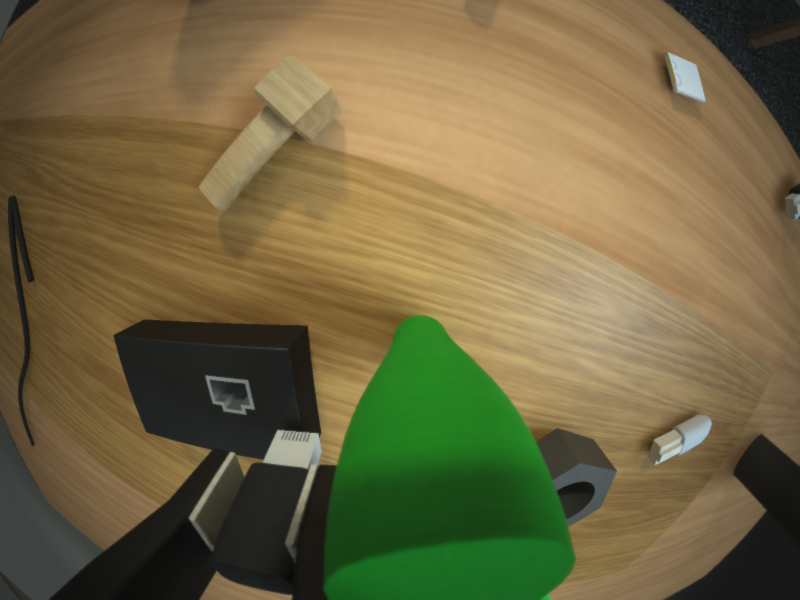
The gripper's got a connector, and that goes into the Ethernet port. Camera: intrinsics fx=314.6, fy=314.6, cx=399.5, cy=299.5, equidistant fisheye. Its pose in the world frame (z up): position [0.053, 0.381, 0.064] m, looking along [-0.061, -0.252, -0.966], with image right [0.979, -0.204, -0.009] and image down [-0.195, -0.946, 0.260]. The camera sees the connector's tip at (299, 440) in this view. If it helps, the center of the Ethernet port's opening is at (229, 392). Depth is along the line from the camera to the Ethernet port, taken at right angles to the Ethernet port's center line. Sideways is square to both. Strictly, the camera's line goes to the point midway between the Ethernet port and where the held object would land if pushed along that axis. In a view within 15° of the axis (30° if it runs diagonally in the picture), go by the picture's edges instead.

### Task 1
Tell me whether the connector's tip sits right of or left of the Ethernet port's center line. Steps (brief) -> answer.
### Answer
Tip at (299, 440), Ethernet port at (229, 392)
Gap along the axis ≈ 2.8 mm
Pushed straight in, it lands at (302, 434)
Its miss has a component of 84.4 px right
Scale that way ≈ 3.56 px/mm
Offset = 84.4 / 3.56 = 23.7 mm
Final answer: Right
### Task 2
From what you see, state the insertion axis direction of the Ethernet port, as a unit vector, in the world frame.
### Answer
[0.00, 0.00, -1.00]
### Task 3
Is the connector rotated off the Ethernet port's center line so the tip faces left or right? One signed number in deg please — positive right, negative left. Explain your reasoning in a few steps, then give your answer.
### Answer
Tip at (299, 440)
30 mm back along its center line: (268, 529)
If it were straight, that would be at (264, 526)
The difference has a component of 5.3 px right
At about 4.82 px/mm, that's 5.3 / 4.82 = 1.1 mm
Its tail end leans asin(1.1 / 30) = 2° that way, so its tip points left
Final answer: -2
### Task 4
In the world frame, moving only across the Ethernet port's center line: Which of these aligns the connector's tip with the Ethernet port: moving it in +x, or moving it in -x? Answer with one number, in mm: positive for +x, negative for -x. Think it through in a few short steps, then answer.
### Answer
Move right ≈ -23.7 mm, along [0.66, -0.75, 0.00]
Move away from the camera ≈ 2.8 mm, along [-0.75, -0.66, 0.00]
x: -23.7 × 0.66 + 2.8 × -0.75 = -17.7 mm
Final answer: -17.7
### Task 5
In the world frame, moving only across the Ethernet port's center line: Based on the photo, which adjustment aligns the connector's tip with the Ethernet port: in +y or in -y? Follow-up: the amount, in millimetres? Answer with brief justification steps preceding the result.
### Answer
Move right ≈ -23.7 mm, along [0.66, -0.75, 0.00]
Move away from the camera ≈ 2.8 mm, along [-0.75, -0.66, 0.00]
y: -23.7 × -0.75 + 2.8 × -0.66 = 15.9 mm
Final answer: +y, 15.9 mm
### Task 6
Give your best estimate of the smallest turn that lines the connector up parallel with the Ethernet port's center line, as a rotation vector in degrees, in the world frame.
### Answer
[-2, -1, 0]
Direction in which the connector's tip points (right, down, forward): [-0.02, -0.29, 0.96]
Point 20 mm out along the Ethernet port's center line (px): (193, 434)
